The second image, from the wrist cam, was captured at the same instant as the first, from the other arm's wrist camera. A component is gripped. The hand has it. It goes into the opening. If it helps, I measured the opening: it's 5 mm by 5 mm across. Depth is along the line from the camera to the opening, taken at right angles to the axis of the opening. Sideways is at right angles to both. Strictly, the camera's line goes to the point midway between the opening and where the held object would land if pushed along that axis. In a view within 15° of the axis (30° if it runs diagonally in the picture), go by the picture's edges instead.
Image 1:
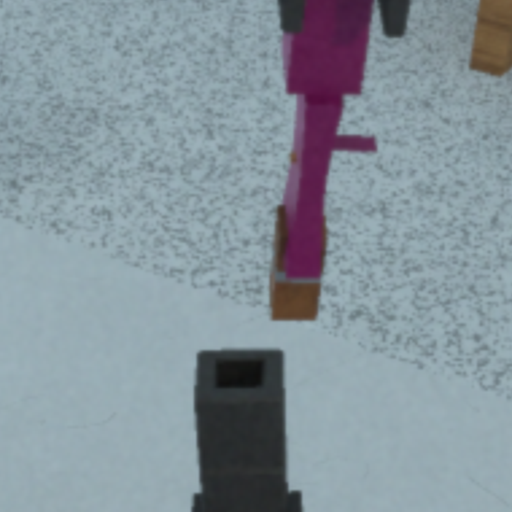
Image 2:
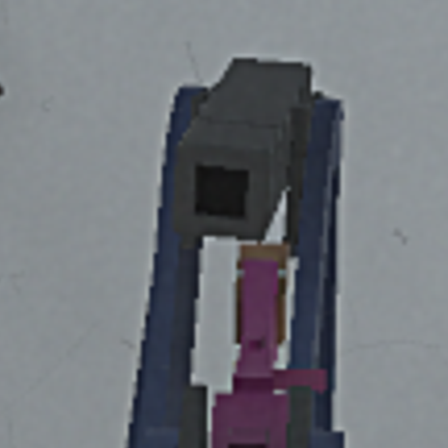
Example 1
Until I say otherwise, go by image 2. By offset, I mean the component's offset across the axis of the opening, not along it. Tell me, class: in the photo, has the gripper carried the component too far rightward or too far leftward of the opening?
It has carried it too far rightward.
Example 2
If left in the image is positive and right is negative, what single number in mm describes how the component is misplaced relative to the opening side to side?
-7 mm
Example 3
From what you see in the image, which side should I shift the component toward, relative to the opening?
The left
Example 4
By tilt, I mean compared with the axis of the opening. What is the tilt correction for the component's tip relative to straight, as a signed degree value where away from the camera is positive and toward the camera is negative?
+8°
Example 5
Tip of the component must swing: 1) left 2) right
2
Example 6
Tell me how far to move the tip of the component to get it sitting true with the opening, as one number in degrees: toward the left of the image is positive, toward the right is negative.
-9°
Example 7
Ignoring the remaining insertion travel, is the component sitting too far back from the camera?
Yes.
